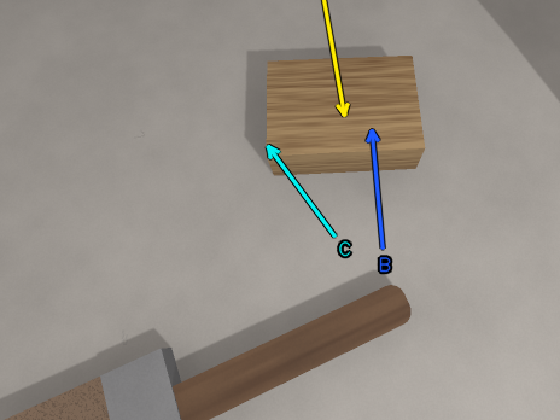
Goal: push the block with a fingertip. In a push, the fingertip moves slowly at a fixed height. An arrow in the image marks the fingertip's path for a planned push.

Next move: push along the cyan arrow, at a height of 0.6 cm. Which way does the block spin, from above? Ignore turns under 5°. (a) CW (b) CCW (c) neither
a
